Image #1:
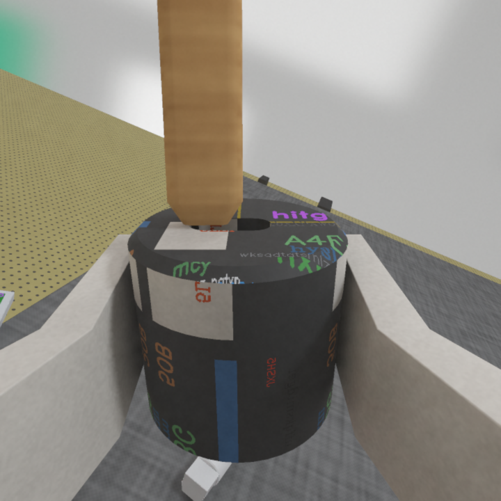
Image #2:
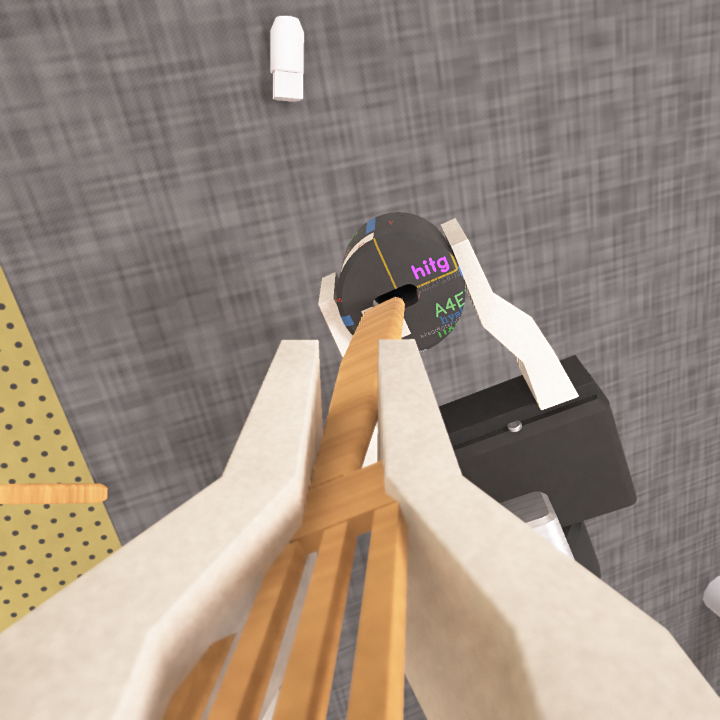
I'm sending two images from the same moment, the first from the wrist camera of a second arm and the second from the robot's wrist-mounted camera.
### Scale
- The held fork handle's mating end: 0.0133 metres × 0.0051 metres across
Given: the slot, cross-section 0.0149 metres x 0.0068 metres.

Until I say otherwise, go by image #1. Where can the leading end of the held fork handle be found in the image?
(205, 223)
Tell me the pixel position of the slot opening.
(230, 224)
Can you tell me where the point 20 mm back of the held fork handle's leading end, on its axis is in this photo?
(202, 104)
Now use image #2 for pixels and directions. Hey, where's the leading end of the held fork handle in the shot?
(384, 309)
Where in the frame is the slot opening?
(396, 300)
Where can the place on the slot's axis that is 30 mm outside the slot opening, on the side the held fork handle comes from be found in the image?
(399, 337)
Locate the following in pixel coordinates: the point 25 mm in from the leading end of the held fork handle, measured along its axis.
(379, 327)
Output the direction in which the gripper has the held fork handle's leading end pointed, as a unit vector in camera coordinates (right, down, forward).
[0.10, -0.28, 0.96]
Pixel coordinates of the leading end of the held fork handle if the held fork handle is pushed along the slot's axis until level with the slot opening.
(384, 308)
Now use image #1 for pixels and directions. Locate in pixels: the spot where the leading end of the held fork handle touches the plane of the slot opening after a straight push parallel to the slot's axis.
(205, 225)
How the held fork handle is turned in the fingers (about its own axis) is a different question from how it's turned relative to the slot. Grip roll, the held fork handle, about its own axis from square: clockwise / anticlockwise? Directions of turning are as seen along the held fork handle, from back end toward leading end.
Anticlockwise
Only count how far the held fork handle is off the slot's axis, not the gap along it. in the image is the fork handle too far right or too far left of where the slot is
too far left
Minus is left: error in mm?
-4.4 mm
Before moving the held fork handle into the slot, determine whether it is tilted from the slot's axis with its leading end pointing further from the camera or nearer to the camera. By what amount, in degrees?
8.9° nearer
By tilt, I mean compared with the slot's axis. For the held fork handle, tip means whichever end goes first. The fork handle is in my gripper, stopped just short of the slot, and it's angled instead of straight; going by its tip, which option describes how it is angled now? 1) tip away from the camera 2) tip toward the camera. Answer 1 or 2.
2
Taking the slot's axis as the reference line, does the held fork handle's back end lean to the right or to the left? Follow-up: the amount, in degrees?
0.9° right
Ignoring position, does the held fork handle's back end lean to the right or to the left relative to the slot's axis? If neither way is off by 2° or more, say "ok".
ok
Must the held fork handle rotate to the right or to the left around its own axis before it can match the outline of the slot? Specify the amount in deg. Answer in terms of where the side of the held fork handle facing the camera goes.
2.1° left
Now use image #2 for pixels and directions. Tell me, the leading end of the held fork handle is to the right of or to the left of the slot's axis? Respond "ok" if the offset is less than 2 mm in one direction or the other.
Left
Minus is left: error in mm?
-3.7 mm
